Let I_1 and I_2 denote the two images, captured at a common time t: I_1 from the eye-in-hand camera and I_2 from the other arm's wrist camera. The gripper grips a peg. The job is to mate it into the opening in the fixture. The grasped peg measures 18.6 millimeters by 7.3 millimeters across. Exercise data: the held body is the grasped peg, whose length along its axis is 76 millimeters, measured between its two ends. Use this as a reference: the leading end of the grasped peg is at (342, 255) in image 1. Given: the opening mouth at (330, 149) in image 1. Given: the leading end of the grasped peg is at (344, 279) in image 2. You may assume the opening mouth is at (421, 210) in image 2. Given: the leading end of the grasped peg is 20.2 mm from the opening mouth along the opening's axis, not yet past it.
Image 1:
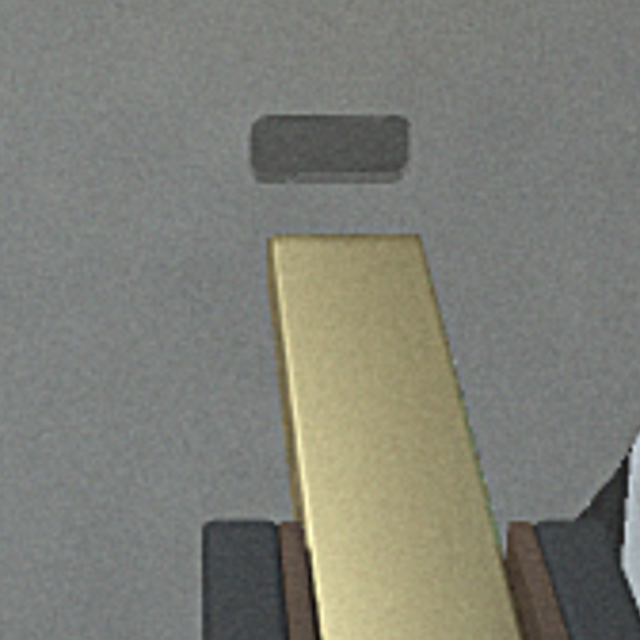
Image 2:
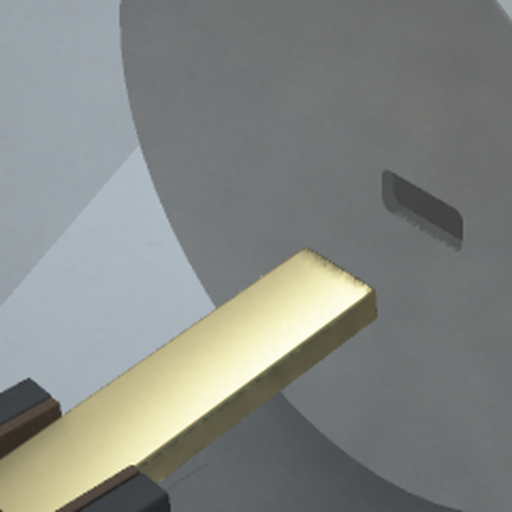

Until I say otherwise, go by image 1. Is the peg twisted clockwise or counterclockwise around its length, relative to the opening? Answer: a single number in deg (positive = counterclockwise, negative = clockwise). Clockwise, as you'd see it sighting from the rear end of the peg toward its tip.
0

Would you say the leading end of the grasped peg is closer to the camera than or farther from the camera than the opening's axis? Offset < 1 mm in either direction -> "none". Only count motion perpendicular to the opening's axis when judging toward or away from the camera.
farther

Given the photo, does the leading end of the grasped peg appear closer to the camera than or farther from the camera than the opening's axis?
farther

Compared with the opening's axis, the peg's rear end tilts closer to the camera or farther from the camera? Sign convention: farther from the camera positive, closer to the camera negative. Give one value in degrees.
4

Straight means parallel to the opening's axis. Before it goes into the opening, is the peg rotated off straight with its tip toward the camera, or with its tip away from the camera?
It's rotated with its tip toward the camera.

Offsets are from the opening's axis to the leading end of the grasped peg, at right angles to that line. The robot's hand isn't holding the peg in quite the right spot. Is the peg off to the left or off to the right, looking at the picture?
It's off to the left.

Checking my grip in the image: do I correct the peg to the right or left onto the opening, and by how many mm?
Right, 0.8 mm

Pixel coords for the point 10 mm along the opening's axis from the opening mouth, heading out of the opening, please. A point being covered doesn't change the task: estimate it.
(336, 182)

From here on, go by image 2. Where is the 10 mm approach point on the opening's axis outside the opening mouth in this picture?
(383, 233)

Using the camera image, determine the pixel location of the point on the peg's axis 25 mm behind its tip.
(243, 352)

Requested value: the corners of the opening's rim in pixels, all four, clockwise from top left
(381, 165), (463, 213), (461, 255), (382, 207)

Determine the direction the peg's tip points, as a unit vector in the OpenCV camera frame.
[0.68, -0.56, 0.47]

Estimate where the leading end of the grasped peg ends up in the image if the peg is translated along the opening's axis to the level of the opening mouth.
(421, 230)

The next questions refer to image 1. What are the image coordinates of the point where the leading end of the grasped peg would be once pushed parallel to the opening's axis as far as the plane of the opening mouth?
(330, 183)
